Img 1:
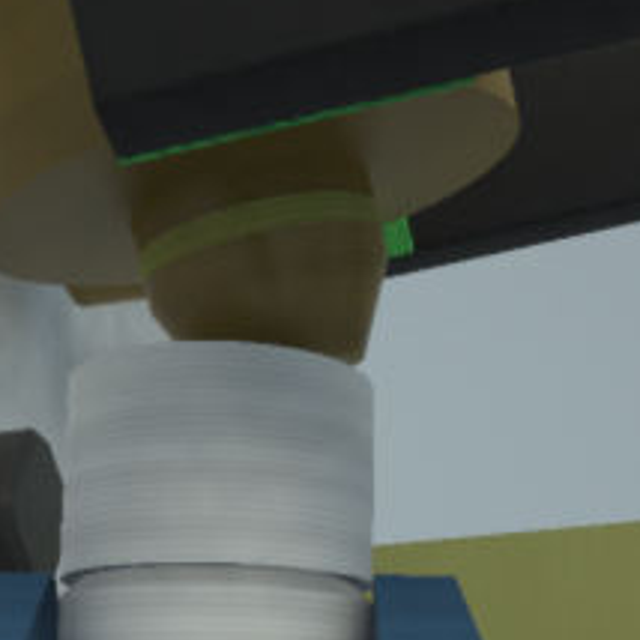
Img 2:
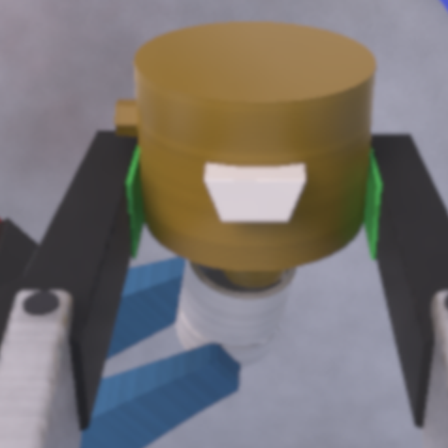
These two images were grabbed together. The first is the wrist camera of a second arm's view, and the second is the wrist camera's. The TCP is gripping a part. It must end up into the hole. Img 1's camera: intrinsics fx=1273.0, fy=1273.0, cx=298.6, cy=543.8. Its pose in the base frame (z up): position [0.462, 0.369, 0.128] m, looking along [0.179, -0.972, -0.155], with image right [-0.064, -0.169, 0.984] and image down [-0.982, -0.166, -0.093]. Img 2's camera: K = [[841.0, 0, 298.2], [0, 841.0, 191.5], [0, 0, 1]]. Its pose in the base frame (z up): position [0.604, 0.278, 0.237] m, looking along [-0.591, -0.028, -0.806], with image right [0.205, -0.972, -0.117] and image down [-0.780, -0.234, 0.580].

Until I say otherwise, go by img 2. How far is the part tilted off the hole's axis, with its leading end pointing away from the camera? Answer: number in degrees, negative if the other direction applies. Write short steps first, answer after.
If it were straight, the part would be seen about 43° from end-on
It's seen about 56° from end-on
Its back end leans 56 - 43 = 13° further from the camera, so its leading end points nearer to the camera
So: -13

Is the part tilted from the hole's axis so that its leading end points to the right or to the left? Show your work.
Leading end at (254, 270)
30 mm back along its center line: (255, 130)
If it were straight, that would be at (282, 154)
The difference has a component of 31.7 px to the left
At about 5.68 px/mm, that's 31.7 / 5.68 = 5.6 mm
Its back end leans asin(5.6 / 30) = 11° that way, so its leading end points to the right
So: Right

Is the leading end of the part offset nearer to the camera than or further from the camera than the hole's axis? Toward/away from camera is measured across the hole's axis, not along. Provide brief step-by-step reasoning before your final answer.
Img 2: leading end at (254, 270), hole at (242, 257)
Img 1: leading end at (290, 375), hole at (222, 389)
Let g be the gap along the axis, d the offset away from img 2's camera, and s the offset to the right in img 2
s ≈ 2.8 mm
In img 2 it looks -2.1 mm out along the axis: 0.69 g + 0.72 d - 0.01 s = -2.1
In img 1 it looks 1.2 mm out along the axis: 0.96 g - 0.06 d - 0.28 s = 1.2
Solving: g = 1.8 mm, d = -4.6 mm
So: Nearer

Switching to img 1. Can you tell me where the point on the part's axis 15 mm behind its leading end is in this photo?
(245, 182)

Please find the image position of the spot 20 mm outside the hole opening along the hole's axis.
(228, 135)

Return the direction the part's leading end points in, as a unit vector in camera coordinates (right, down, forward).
[0.23, 0.97, -0.01]

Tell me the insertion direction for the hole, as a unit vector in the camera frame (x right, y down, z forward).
[-0.01, 0.99, -0.17]

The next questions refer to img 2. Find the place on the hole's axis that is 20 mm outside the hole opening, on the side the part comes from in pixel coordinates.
(259, 184)

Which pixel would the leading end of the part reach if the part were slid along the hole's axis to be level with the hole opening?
(253, 276)

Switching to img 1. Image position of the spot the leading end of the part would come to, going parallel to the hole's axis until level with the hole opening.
(289, 398)
